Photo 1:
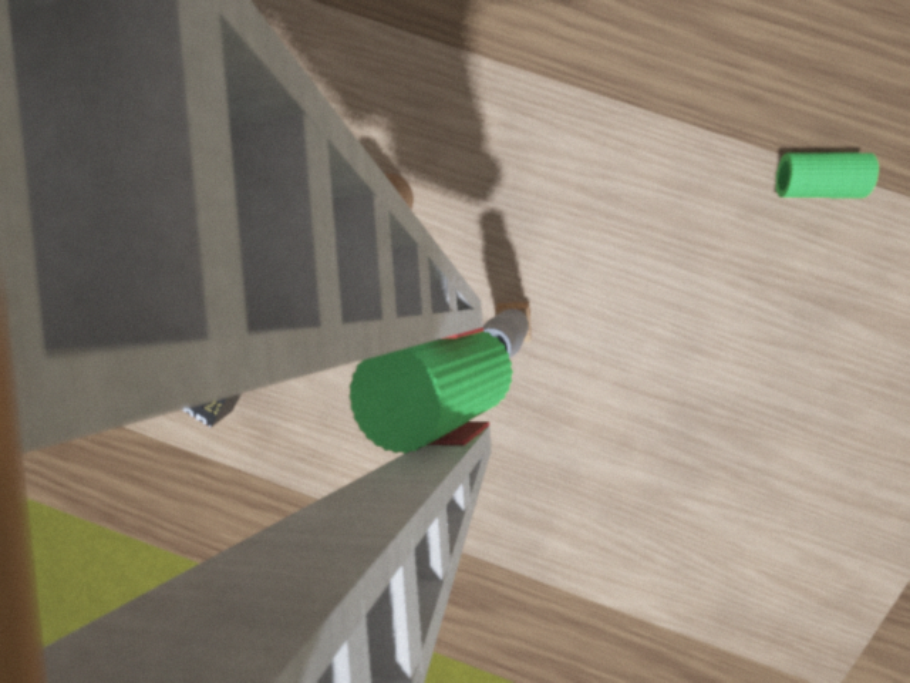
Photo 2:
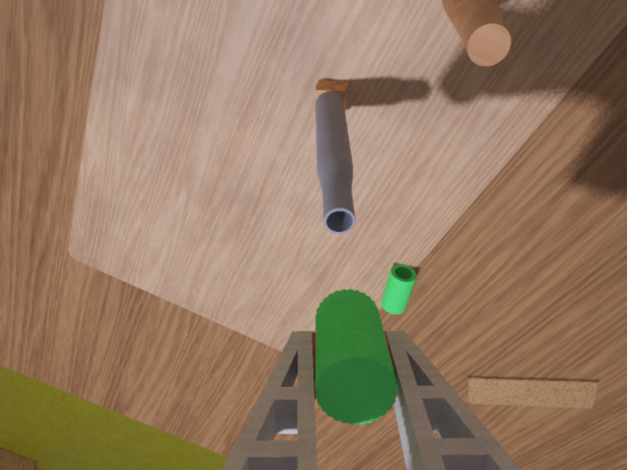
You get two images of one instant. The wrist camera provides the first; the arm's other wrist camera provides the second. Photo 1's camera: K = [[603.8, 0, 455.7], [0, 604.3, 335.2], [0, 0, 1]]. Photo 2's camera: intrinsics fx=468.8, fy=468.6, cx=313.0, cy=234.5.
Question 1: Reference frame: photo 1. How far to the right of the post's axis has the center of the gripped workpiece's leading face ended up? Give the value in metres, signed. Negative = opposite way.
0.0004
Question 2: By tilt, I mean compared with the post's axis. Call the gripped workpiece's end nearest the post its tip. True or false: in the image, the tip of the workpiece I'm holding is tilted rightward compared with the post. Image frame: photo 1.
True
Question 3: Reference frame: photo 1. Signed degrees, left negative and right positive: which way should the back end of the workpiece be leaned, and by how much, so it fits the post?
+17.5°
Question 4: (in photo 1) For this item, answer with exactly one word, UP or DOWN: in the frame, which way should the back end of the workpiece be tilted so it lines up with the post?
UP
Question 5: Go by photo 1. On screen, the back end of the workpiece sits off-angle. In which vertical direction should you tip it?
Up
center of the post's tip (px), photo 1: x=491, y=348
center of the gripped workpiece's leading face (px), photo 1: x=473, y=369
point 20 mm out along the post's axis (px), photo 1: x=483, y=356
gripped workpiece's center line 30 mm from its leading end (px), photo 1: x=394, y=399
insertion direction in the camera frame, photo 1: [0.15, -0.08, 0.99]
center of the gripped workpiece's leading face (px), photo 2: x=347, y=317
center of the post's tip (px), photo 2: x=339, y=221
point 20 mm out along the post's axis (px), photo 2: x=342, y=259
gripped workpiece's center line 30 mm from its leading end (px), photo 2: x=356, y=390
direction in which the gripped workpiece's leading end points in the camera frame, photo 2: [0.00, -0.34, 0.94]
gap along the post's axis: 0.0433 m
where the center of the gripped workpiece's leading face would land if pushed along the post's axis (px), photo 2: x=339, y=222
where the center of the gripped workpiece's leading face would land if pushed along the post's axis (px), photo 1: x=492, y=348
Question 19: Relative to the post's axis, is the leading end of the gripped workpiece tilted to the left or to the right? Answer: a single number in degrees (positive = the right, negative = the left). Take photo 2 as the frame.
-1.2
